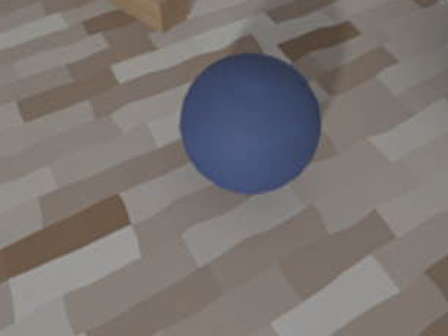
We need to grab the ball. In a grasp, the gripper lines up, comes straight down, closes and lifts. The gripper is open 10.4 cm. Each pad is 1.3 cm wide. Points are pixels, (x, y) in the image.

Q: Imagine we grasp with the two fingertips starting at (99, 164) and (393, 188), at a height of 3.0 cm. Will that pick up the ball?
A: No.
